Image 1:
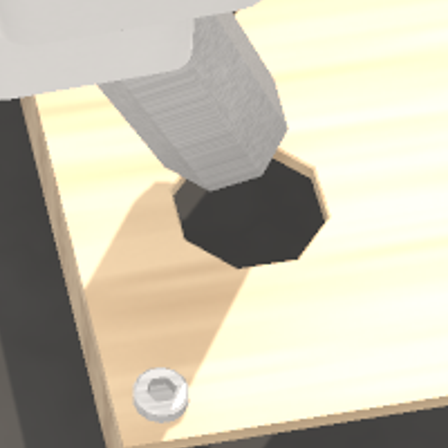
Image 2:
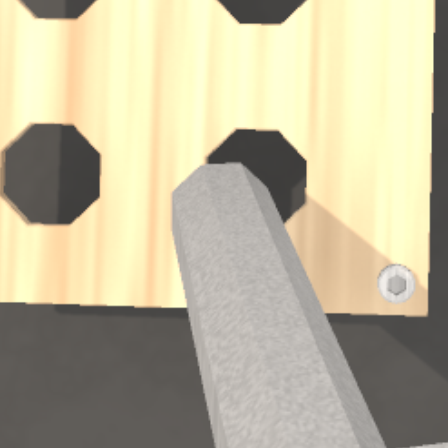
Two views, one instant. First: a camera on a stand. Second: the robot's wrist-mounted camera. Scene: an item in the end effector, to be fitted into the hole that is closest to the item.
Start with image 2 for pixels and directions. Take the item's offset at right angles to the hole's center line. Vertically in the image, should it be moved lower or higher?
Higher
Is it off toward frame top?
No
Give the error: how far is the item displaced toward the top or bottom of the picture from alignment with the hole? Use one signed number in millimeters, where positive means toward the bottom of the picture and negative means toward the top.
+3.0 mm
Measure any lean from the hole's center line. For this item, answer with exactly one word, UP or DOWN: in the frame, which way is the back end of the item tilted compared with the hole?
DOWN
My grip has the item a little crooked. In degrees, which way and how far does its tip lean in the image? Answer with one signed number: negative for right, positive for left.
16.0°
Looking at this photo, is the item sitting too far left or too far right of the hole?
It's sitting too far left.
